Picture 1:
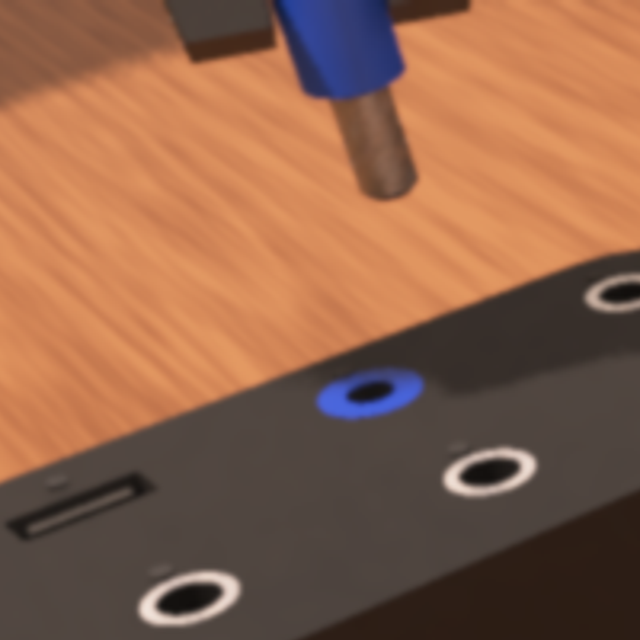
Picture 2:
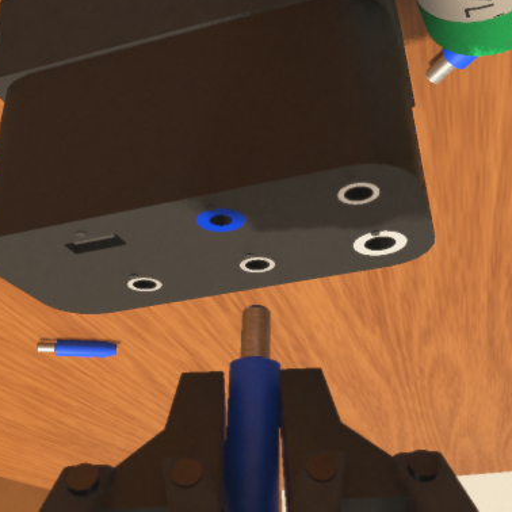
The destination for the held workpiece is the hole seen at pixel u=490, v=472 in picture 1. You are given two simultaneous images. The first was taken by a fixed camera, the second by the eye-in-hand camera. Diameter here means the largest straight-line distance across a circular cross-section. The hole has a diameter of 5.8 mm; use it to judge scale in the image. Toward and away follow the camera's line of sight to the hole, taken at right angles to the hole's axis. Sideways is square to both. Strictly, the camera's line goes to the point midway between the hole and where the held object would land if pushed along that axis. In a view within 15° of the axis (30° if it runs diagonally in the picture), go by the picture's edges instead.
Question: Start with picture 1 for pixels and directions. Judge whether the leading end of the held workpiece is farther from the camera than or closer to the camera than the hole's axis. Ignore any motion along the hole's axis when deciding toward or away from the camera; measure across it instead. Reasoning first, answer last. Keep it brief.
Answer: Picture 1: tip at (392, 192), hole at (490, 472)
Picture 2: tip at (256, 308), hole at (257, 264)
Let g be the gap along the axis, d the offset away from picture 1's camera, and s the offset to the right in picture 1
s ≈ -2.0 mm
In picture 1 it looks 26.8 mm out along the axis: 0.89 g + 0.46 d = 26.8
In picture 2 it looks 8.3 mm out along the axis: 0.91 g - 0.42 d + 0.03 s = 8.3
Solving: g = 19.1 mm, d = 21.4 mm
Answer: Farther

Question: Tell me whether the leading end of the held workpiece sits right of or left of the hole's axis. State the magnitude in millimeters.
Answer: 2.0 mm left

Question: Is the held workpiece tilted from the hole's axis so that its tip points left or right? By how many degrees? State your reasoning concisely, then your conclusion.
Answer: Tip at (392, 192)
10 mm back along its center line: (357, 89)
If it were straight, that would be at (364, 87)
The difference has a component of 6.6 px left
At about 11.51 px/mm, that's 6.6 / 11.51 = 0.6 mm
Its tail end leans asin(0.6 / 10) = 3° that way, so its tip points right
Answer: 3° right
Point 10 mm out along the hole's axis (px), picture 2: (258, 305)
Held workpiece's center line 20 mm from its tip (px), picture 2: (253, 415)
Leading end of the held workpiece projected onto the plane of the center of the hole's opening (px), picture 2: (253, 220)
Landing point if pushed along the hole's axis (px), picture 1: (442, 378)

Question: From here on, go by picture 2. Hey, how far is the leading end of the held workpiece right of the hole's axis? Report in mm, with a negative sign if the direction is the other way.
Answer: -0.4
